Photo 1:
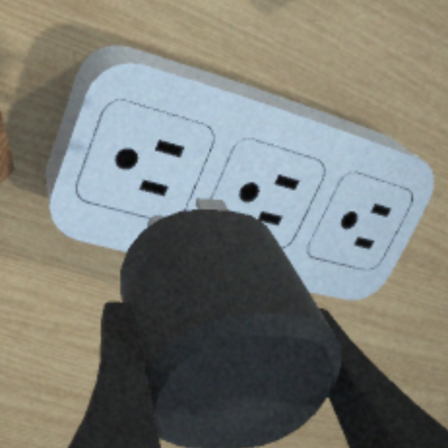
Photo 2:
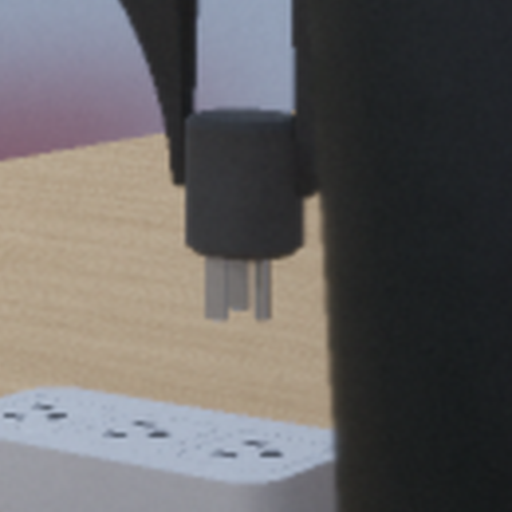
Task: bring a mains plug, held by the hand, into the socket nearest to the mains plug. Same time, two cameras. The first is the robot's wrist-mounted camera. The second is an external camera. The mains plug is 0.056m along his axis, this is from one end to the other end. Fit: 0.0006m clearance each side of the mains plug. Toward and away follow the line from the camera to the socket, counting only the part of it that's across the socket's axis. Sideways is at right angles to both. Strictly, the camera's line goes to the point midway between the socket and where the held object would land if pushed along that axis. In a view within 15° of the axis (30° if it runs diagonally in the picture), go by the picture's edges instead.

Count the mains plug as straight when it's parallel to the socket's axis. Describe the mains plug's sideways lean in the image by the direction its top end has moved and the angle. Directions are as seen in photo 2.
Right, 3°

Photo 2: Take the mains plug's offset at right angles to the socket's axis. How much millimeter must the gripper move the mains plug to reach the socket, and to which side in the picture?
1.2 mm to the right

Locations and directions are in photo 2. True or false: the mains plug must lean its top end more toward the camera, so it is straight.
False
